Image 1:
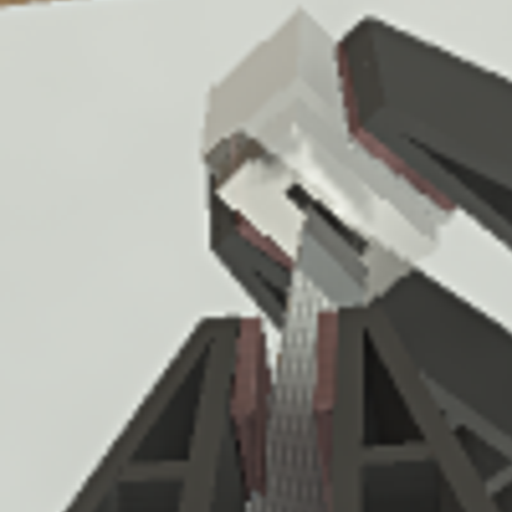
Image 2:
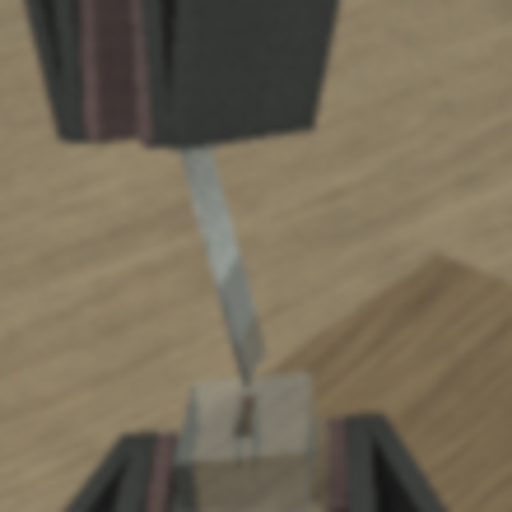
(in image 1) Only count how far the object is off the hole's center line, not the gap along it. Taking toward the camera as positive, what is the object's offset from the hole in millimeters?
1.0 mm
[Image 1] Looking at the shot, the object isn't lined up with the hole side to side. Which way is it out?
Right
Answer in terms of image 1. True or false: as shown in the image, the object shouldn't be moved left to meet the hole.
False
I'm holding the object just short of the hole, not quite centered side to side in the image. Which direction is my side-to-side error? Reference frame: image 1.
Rightward.
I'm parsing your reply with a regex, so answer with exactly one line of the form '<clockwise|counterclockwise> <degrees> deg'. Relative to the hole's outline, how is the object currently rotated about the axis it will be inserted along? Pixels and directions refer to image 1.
clockwise 7 deg
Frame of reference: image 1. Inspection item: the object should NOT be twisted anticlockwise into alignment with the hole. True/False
False
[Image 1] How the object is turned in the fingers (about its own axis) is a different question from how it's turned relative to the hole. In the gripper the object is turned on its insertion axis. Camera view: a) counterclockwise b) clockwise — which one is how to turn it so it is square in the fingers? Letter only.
b
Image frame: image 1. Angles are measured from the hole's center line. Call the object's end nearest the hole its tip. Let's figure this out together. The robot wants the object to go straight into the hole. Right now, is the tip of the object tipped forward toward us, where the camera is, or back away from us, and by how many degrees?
Forward toward us, 6 degrees.
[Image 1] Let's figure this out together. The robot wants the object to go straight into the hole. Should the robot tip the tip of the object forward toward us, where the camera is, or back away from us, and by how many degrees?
Back away from us, 6 degrees.
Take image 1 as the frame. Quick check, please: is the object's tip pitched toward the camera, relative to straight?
Yes
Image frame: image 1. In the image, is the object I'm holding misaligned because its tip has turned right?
Yes
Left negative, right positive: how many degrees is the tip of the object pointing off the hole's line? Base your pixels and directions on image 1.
6°
